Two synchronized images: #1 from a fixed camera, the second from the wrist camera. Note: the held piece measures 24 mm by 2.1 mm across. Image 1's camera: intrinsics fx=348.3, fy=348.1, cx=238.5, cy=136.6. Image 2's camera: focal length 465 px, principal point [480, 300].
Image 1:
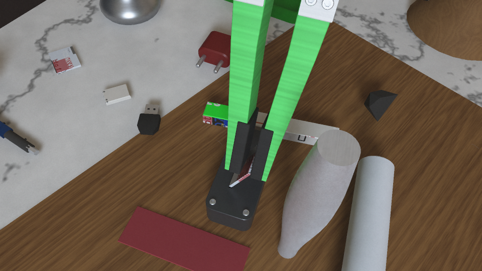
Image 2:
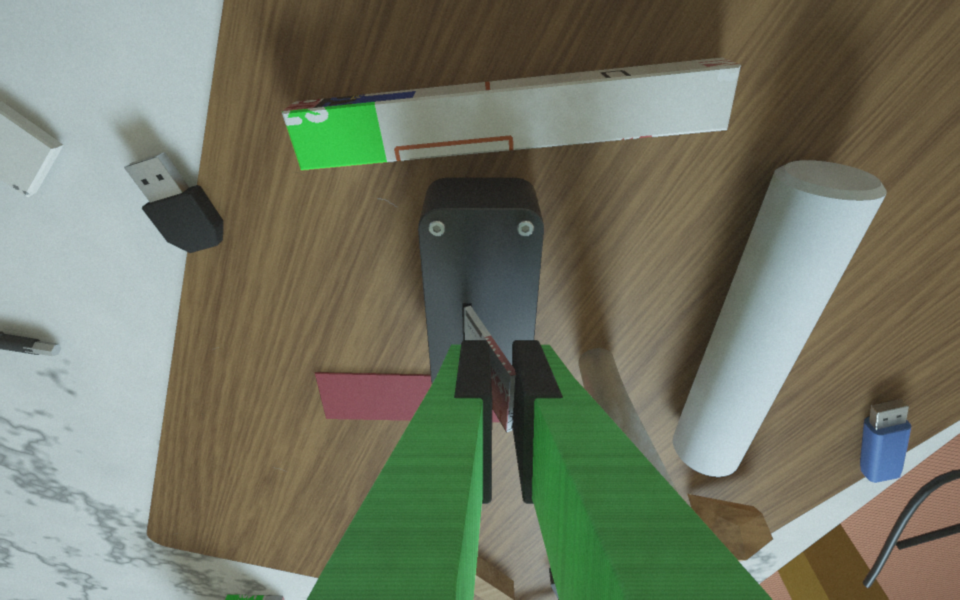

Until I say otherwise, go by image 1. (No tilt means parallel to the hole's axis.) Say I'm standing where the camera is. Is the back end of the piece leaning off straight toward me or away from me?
Toward

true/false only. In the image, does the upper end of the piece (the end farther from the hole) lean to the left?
false

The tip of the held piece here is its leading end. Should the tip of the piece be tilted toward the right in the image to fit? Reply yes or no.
yes

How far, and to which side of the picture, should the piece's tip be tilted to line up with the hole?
23° to the right
